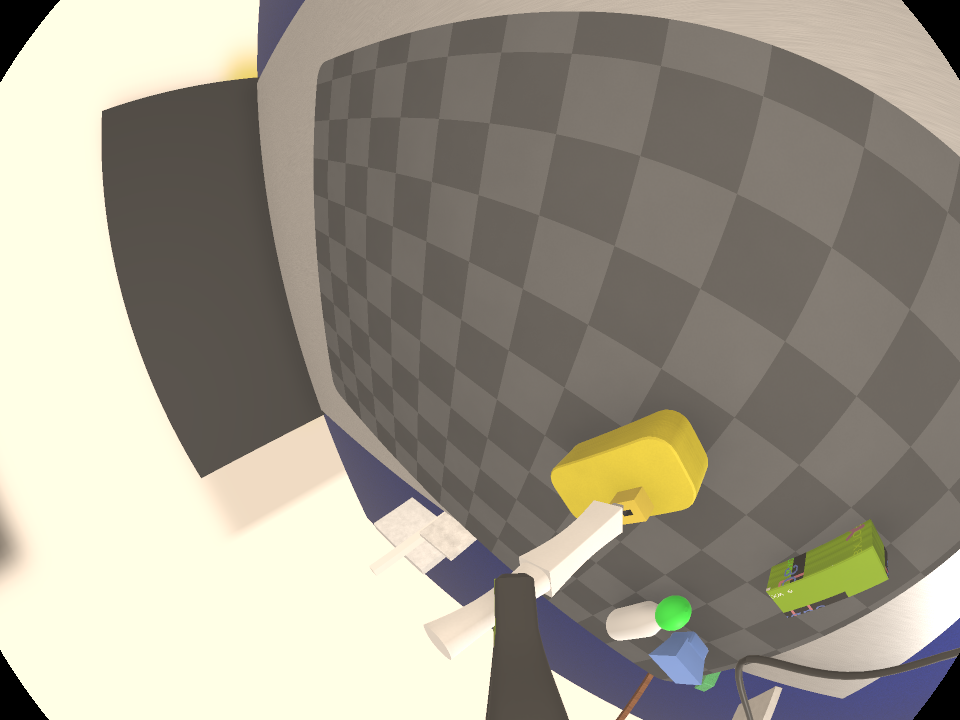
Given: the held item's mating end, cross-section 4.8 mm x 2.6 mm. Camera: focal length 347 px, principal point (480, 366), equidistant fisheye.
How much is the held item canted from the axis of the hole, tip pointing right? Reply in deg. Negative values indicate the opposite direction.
9
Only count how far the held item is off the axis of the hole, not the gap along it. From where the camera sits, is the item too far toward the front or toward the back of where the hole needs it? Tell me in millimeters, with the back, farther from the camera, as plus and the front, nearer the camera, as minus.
-8.2 mm
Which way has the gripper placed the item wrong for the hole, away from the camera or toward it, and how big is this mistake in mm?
Toward the camera, 8.2 mm.
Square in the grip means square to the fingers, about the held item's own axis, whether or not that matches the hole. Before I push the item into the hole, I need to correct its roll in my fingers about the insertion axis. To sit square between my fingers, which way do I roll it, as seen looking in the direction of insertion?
Clockwise
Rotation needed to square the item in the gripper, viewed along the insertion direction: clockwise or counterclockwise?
Clockwise
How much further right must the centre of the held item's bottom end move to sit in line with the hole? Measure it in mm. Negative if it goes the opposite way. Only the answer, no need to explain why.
4.9
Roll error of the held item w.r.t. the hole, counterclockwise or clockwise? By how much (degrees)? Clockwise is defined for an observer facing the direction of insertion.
Hard to tell from this view: somewhere between 40° clockwise and 6° clockwise. A closer look or another angle would help.
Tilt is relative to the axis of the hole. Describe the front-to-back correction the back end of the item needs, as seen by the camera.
Leaning away from the camera
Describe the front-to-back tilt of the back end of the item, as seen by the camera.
Leaning toward the camera
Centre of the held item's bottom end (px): (618, 506)
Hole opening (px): (627, 513)
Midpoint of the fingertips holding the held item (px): (511, 585)
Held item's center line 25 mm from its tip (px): (584, 537)
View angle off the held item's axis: 44°
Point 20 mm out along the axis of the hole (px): (606, 544)
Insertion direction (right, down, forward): [0.69, -0.38, 0.62]
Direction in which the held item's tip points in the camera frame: [0.77, -0.20, 0.60]
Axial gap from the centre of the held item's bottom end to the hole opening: 6.2 mm
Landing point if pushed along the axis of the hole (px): (624, 497)
